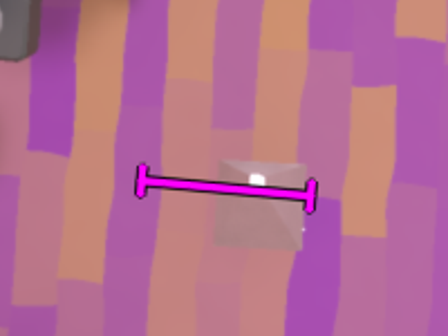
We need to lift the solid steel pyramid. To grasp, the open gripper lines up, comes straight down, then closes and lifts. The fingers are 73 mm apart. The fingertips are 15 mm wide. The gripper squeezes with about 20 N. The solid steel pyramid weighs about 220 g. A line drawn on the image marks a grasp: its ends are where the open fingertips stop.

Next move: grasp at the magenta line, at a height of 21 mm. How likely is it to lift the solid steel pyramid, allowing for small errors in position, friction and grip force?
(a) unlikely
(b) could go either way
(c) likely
c
